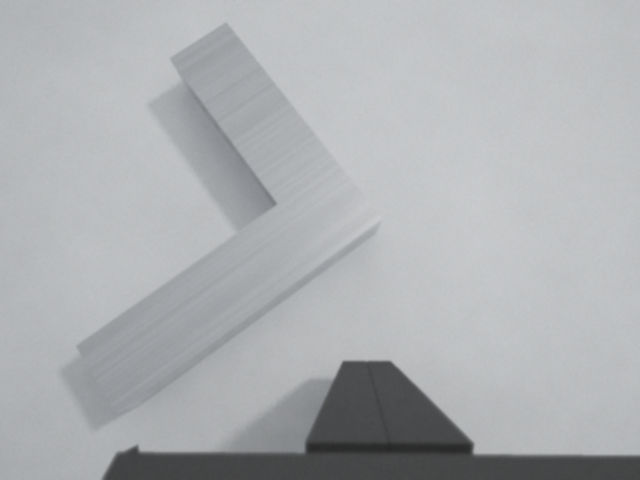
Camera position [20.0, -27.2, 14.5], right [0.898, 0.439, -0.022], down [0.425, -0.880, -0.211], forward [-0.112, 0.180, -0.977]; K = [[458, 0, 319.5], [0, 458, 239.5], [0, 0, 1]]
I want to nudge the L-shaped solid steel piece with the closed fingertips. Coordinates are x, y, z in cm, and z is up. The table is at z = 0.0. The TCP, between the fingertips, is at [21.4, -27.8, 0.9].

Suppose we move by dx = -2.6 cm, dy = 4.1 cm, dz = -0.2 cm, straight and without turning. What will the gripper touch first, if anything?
The L-shaped solid steel piece
